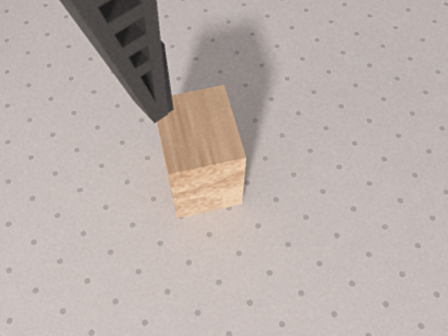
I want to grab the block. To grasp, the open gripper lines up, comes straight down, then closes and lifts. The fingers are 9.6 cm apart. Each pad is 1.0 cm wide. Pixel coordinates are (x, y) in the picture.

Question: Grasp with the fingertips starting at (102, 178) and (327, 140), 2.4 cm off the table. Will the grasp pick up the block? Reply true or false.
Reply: true
